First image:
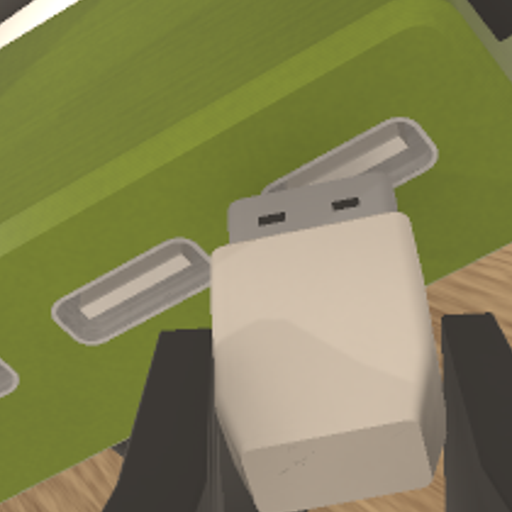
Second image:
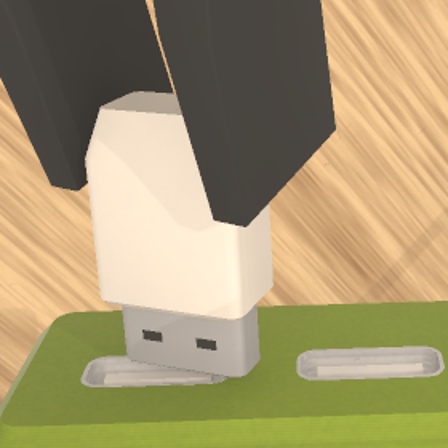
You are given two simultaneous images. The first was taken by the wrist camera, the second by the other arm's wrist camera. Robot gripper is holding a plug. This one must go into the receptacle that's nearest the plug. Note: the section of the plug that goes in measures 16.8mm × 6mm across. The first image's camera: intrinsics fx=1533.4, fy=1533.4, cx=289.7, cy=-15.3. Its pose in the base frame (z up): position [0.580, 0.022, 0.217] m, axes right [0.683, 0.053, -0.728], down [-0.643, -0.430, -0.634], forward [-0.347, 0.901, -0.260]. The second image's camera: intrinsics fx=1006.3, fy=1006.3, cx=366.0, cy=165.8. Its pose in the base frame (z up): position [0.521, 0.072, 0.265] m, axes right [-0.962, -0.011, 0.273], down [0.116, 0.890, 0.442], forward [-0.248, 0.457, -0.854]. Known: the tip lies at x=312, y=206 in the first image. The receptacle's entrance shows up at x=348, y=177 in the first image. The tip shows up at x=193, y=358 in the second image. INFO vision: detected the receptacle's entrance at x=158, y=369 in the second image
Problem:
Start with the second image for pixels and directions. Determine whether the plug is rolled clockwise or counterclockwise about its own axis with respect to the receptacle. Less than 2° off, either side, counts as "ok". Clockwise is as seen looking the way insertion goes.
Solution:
clockwise

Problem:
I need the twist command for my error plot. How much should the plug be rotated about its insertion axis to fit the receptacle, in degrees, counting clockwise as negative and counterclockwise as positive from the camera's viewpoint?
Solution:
21°

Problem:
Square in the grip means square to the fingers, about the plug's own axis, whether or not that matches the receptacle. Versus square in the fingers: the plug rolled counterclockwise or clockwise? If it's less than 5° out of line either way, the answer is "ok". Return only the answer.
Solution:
counterclockwise

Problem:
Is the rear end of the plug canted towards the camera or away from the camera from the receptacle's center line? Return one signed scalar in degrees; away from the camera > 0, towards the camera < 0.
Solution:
-1
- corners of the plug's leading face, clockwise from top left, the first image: x=224, y=200, x=388, y=167, x=399, y=212, x=238, y=244
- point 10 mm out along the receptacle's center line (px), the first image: x=356, y=245
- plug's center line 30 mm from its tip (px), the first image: x=334, y=438
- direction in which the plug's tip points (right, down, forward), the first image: [-0.05, -0.53, 0.85]
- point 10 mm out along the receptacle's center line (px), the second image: x=152, y=297
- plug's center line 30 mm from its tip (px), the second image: x=174, y=130
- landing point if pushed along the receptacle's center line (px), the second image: x=194, y=368
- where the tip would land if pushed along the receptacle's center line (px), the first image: x=311, y=197

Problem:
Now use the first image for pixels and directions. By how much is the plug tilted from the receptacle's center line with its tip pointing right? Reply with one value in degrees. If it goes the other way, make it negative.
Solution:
0

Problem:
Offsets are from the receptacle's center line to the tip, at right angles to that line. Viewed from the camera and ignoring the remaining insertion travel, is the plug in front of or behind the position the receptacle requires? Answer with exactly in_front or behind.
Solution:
behind

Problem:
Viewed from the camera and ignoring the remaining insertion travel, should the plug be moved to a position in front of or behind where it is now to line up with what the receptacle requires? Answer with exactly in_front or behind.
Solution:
in_front
